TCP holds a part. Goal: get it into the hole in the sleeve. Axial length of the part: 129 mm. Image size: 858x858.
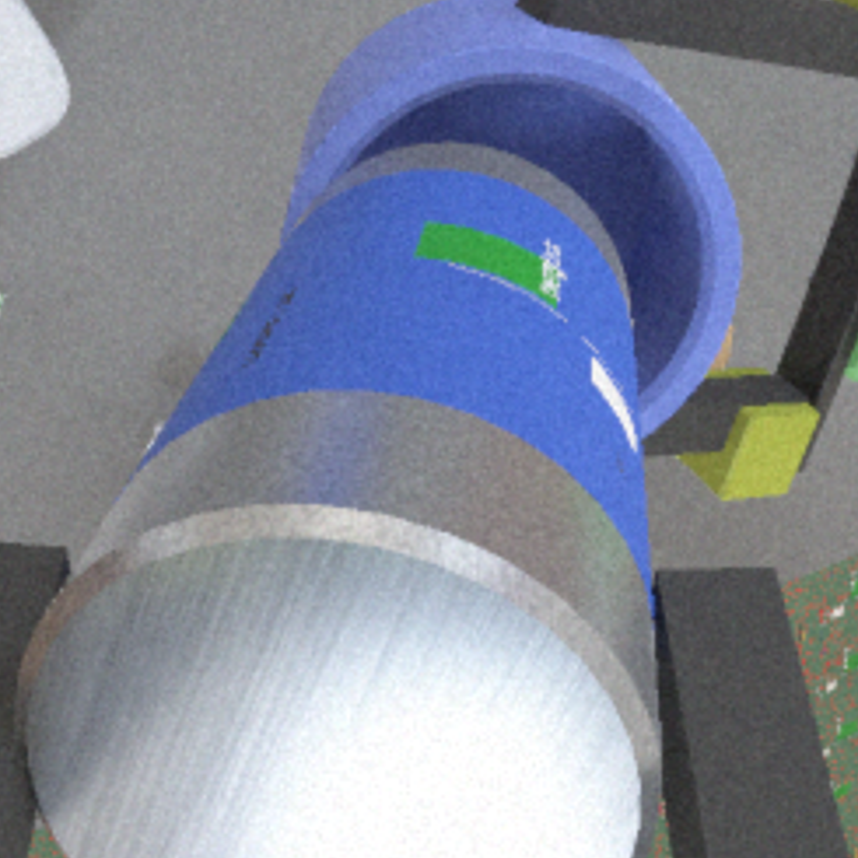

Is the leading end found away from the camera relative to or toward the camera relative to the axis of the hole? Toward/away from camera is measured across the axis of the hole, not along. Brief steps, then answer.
Leading end at [450, 313], hole at [512, 276]
Gap along the axis ≈ 3.9 mm
Pushed straight in, it lands at [449, 305]
Its miss has a component of 17.1 px away from the camera
Scale that way ≈ 5.27 px/mm
Offset = 17.1 / 5.27 = 3.2 mm
=> away
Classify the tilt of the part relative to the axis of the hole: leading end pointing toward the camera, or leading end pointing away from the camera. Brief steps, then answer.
Leading end at [450, 313]
50 mm back along its center line: [419, 438]
If it were straight, that would be at [464, 442]
The difference has a component of 10.3 px toward the camera
At about 6.26 px/mm, that's 10.3 / 6.26 = 1.6 mm
Its tail end leans asin(1.6 / 50) = 2° that way, so its leading end points away from the camera
=> away
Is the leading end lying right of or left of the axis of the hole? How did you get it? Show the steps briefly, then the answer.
Leading end at [450, 313], hole at [512, 276]
Gap along the axis ≈ 3.9 mm
Pushed straight in, it lands at [449, 305]
Its miss has a component of 66.7 px left
Scale that way ≈ 5.65 px/mm
Offset = 66.7 / 5.65 = 11.8 mm
=> left
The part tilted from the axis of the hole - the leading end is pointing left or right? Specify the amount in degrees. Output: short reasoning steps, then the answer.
Leading end at [450, 313]
50 mm back along its center line: [419, 438]
If it were straight, that would be at [464, 442]
The difference has a component of 44.3 px left
At about 7.04 px/mm, that's 44.3 / 7.04 = 6.3 mm
Its tail end leans asin(6.3 / 50) = 7° that way, so its leading end points right
=> right, 7 deg
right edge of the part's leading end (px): [616, 291]
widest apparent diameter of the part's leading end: 332 px
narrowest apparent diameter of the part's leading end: 308 px
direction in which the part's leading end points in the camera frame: [0.12, -0.29, 0.95]
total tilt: 7 deg
